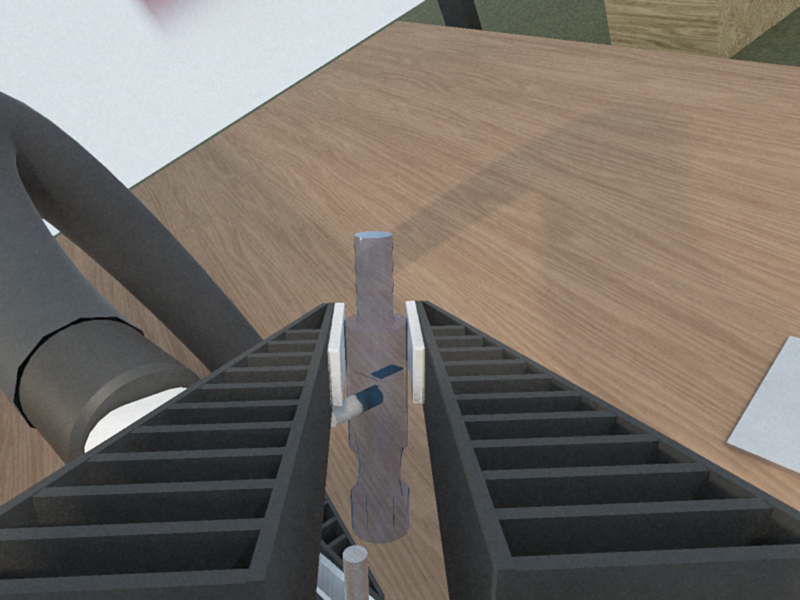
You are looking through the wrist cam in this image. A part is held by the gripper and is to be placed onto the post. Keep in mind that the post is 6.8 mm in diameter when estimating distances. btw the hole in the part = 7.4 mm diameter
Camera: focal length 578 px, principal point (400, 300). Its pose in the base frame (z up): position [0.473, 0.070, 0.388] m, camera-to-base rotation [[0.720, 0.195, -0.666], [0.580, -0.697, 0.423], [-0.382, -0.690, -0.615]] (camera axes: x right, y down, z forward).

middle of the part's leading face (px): (380, 524)
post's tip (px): (355, 553)
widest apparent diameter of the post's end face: 24 px
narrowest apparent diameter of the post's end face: 17 px
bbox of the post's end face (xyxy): [343, 545, 367, 562]
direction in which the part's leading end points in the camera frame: [0.01, 0.96, 0.29]
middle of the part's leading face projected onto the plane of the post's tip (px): (381, 558)
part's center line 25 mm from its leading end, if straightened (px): (378, 442)
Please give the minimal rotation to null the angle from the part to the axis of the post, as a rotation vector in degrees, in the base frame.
[0, 0, 0]
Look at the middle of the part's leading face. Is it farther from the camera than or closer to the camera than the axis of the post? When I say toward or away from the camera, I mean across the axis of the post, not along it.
closer
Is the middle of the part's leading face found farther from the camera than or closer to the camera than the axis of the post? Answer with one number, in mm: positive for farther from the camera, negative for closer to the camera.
-2.6
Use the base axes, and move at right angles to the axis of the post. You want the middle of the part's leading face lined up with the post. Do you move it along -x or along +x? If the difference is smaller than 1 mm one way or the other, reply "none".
-x
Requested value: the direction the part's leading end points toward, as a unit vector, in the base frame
[0.00, -0.54, -0.84]
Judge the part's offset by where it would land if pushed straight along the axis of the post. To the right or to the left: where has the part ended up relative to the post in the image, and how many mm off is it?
To the right, 7.3 mm
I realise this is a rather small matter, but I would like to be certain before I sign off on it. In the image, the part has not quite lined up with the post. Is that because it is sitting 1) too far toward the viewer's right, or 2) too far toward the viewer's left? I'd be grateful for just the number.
1
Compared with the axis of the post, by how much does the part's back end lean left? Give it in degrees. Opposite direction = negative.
0
